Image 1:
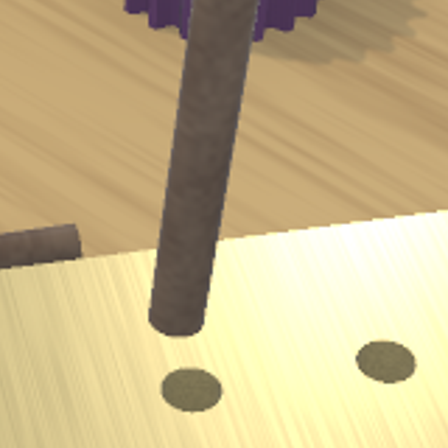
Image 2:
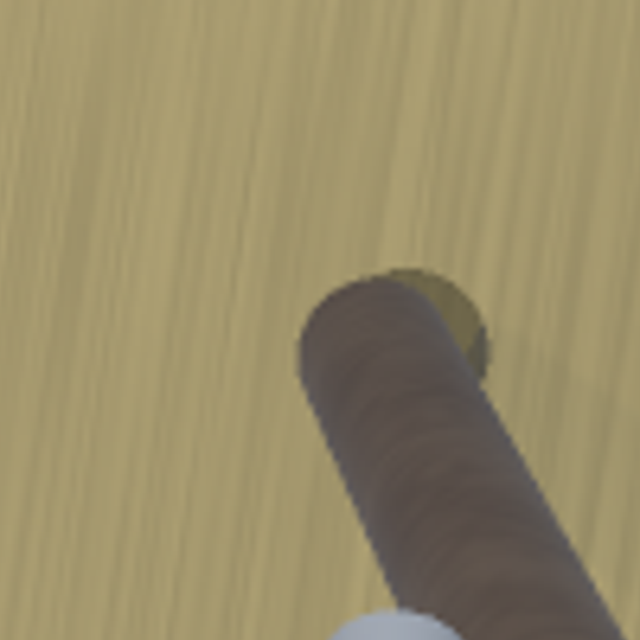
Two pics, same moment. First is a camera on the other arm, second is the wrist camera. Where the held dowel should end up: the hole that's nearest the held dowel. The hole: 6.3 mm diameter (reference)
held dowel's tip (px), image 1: (176,319)
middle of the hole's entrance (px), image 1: (191,389)
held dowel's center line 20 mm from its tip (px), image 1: (202,149)
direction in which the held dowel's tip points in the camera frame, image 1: [-0.10, 0.67, 0.74]
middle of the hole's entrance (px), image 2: (405,352)
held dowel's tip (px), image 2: (374,355)
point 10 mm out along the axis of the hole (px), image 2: (412,423)
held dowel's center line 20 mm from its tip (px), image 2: (440,488)
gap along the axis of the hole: 8.4 mm
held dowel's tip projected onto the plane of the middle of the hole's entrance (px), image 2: (369,298)
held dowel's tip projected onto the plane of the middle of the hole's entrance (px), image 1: (171,379)
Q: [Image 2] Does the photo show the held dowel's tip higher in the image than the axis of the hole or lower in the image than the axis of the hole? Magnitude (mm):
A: 2.1 mm higher
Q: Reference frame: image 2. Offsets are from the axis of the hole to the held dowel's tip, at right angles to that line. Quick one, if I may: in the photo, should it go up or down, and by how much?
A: Down, 2.1 mm
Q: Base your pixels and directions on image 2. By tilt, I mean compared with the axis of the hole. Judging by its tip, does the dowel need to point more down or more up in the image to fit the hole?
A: up
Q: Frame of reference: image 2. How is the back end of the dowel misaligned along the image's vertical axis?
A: Tilted up
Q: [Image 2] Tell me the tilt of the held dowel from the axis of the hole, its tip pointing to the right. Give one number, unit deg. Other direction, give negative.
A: -5
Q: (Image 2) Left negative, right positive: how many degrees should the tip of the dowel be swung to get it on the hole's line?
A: 5°
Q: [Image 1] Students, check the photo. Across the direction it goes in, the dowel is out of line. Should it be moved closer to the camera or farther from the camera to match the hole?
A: Closer
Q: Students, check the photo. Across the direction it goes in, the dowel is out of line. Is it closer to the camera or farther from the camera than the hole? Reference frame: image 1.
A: Farther
